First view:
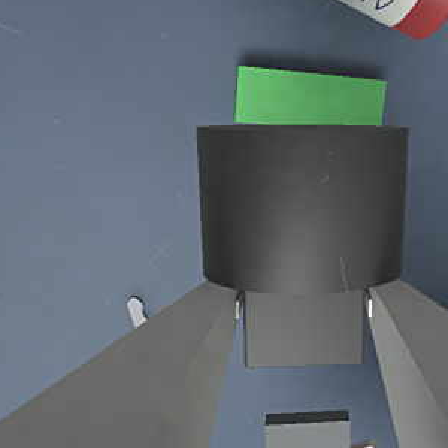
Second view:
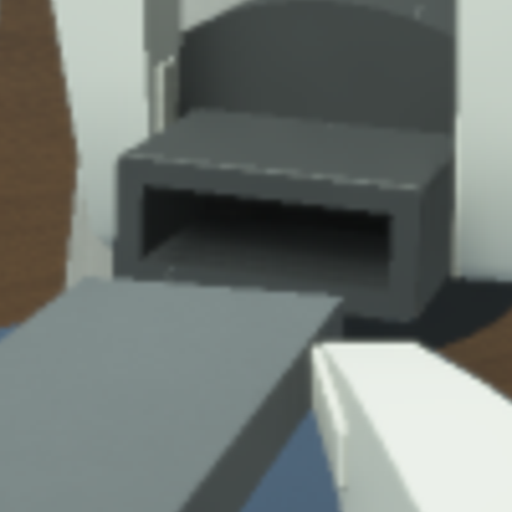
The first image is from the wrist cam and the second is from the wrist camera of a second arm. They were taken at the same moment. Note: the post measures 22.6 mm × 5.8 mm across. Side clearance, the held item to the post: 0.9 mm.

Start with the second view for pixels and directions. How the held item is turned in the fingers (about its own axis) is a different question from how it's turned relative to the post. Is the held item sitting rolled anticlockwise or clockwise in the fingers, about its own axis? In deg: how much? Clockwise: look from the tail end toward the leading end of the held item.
2.3° anticlockwise
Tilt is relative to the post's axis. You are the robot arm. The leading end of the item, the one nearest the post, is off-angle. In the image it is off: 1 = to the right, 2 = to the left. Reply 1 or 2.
2
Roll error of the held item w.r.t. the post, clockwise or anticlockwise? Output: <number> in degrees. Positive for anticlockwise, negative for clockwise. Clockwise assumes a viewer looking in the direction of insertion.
2.3
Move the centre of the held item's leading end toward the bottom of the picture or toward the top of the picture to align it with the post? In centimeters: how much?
0.26 cm down
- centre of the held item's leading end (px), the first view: [303, 355]
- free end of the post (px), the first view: [307, 417]
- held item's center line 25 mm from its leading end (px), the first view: [303, 262]
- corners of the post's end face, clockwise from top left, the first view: [266, 414], [348, 409], [349, 420], [264, 425]
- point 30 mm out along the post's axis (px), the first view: [302, 311]
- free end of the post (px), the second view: [211, 319]
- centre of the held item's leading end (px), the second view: [263, 238]
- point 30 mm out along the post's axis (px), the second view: [291, 237]
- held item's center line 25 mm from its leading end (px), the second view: [329, 179]
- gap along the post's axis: 1.90 cm
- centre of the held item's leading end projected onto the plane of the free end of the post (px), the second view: [210, 290]
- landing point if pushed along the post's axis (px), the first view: [306, 422]
